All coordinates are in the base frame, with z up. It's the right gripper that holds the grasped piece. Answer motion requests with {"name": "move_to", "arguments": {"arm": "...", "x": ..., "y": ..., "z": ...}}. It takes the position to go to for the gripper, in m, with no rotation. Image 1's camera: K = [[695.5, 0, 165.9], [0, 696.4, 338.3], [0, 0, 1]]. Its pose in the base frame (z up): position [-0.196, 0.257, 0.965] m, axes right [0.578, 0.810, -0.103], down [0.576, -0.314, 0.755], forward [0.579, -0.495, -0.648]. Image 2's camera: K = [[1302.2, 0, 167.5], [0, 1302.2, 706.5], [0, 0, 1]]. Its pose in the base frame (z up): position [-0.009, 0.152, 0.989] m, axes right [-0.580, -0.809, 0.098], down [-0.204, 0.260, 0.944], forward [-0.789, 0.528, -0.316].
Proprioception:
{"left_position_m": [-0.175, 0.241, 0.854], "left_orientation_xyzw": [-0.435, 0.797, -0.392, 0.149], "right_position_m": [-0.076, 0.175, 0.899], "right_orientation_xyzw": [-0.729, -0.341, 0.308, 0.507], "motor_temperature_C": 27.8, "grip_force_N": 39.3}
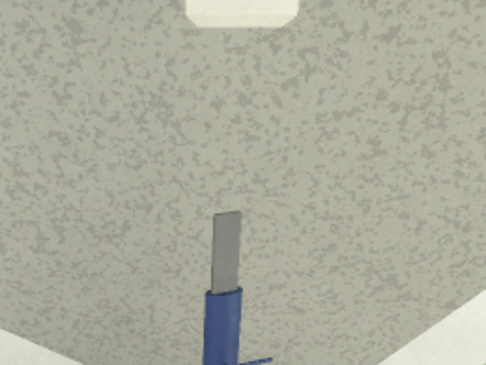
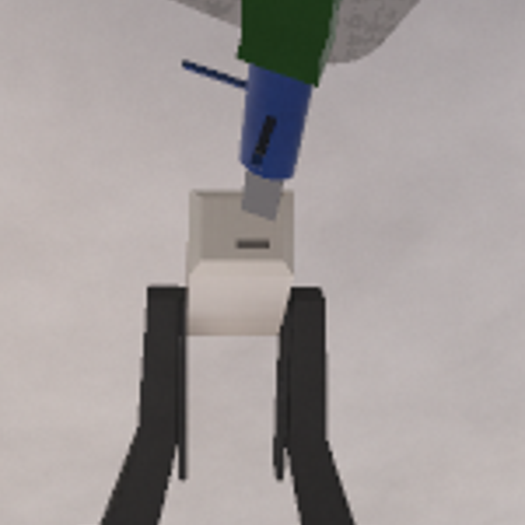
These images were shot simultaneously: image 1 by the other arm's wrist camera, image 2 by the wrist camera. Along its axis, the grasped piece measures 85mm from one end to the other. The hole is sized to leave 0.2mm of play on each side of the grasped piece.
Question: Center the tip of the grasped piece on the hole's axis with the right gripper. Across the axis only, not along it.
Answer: {"name": "move_to", "arguments": {"arm": "right", "x": -0.075, "y": 0.173, "z": 0.893}}
